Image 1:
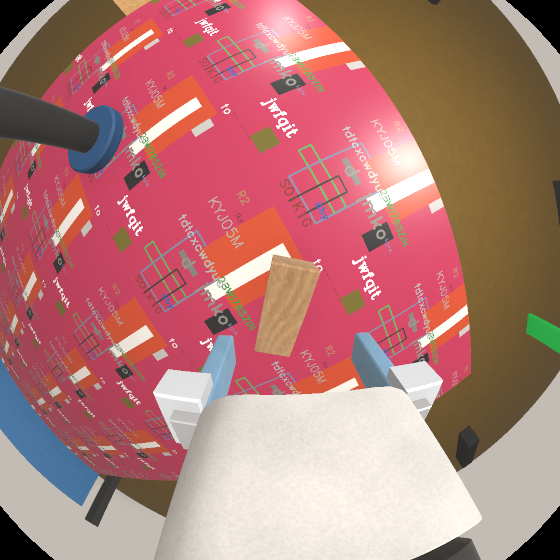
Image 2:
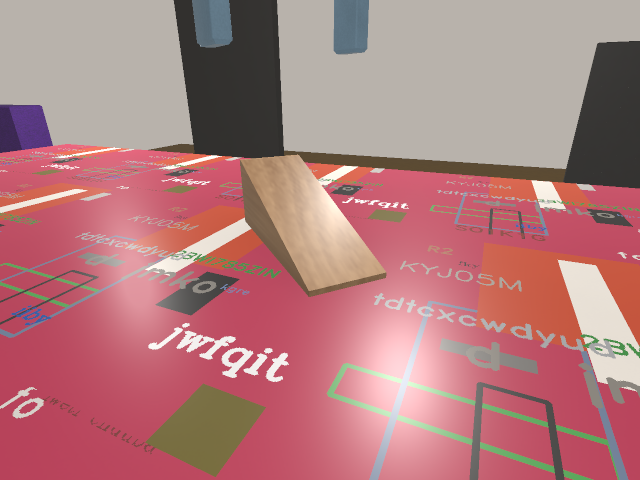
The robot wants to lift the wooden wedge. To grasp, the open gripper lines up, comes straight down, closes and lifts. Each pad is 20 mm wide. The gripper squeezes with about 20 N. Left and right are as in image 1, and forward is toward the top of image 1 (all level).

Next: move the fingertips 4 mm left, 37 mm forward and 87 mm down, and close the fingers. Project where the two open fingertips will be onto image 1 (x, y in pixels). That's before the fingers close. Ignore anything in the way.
(245, 263) and (322, 262)

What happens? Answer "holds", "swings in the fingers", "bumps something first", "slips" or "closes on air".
holds

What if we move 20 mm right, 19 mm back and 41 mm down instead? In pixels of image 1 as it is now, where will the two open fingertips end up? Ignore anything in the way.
(270, 342) and (357, 338)

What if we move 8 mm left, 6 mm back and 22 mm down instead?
(229, 339) and (330, 338)
